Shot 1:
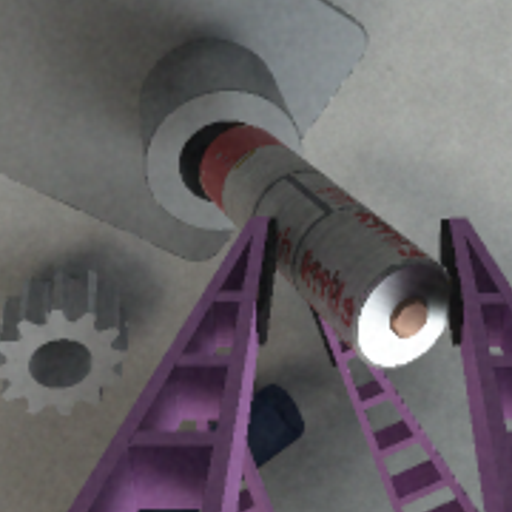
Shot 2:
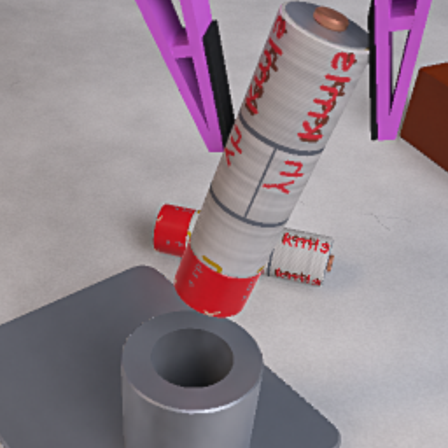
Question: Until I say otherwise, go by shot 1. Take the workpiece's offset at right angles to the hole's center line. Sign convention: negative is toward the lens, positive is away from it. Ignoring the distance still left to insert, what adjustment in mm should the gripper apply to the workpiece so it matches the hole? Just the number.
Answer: 5
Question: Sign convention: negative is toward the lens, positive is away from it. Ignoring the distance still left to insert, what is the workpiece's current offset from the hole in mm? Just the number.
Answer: -5
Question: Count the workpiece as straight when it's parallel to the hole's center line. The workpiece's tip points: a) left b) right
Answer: a
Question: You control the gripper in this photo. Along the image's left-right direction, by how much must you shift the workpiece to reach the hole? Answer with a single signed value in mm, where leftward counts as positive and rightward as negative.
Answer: +2 mm
